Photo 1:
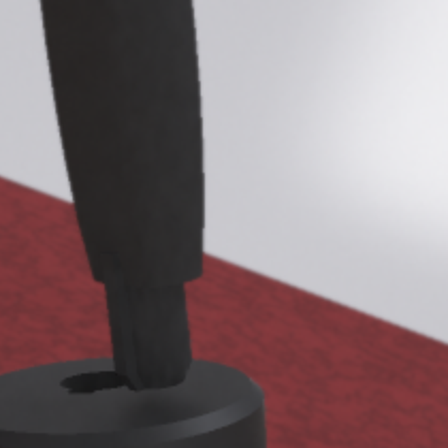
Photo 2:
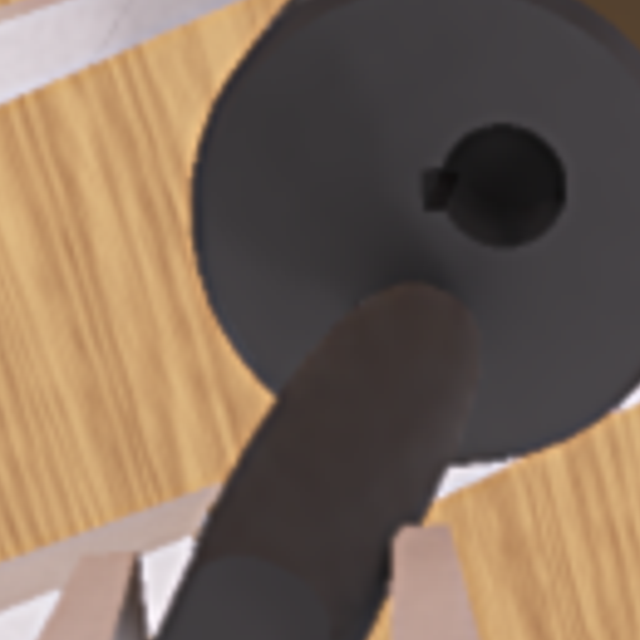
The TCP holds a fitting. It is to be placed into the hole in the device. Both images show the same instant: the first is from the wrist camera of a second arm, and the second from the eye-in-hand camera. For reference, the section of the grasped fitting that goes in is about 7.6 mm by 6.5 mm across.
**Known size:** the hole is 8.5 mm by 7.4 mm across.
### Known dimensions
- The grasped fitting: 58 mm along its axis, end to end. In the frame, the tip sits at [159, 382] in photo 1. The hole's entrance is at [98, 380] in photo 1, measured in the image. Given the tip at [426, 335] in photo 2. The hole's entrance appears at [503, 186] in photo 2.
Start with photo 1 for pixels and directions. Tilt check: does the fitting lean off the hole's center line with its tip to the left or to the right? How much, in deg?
Right, 3 degrees
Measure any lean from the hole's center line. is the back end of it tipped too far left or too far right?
left
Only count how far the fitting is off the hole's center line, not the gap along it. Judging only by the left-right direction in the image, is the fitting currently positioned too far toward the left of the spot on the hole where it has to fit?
No
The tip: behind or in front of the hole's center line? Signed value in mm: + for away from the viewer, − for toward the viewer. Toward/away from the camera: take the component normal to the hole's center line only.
-7.8
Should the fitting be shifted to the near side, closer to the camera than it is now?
No
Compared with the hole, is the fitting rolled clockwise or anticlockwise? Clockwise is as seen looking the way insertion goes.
Clockwise
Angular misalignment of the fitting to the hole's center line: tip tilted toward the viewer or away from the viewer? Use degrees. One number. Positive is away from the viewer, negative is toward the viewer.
+1
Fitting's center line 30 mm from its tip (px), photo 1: [121, 52]
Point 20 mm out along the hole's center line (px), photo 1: [83, 175]
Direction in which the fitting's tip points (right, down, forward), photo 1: [0.10, 0.97, 0.20]
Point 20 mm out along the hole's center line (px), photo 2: [472, 278]
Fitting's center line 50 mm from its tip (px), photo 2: [263, 618]
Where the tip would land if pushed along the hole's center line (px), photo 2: [429, 329]
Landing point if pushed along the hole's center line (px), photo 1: [160, 396]
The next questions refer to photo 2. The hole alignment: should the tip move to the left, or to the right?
Right
